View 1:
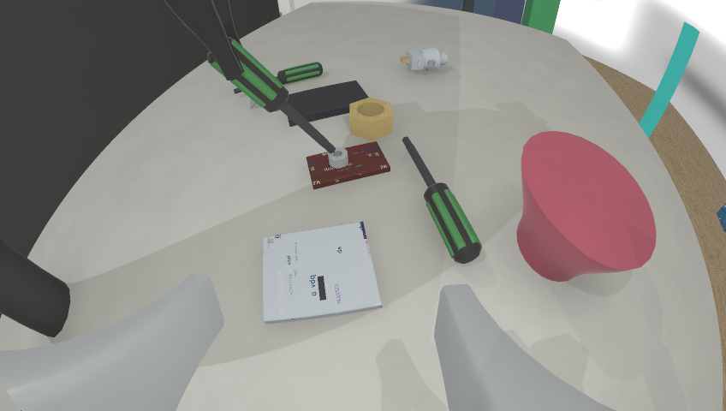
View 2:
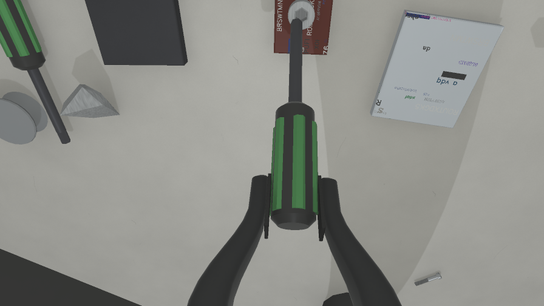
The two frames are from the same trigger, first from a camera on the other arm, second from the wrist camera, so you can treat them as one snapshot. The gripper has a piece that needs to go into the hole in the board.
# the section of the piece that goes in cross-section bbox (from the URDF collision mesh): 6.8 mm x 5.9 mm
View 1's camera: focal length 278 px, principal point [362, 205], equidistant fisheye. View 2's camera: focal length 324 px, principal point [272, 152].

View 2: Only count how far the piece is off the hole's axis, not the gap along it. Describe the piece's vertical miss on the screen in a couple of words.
Too far down

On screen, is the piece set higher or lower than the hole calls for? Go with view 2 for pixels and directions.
lower

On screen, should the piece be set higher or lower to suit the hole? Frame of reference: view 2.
higher

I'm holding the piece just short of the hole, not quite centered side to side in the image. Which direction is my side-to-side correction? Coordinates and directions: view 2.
Rightward.

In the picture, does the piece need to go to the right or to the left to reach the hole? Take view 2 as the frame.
It needs to go to the right.

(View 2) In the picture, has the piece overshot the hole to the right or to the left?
It has overshot to the left.

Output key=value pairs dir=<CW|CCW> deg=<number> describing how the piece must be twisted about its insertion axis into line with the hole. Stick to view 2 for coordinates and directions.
dir=CCW deg=18

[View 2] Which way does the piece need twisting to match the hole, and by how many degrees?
Counterclockwise, 18°

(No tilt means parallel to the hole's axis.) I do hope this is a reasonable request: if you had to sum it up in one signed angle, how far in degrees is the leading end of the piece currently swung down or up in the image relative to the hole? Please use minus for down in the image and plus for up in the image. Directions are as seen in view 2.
+30°

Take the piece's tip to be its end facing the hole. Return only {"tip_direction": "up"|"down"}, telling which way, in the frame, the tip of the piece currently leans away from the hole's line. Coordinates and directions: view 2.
{"tip_direction": "up"}

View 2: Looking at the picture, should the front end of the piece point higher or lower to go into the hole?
lower
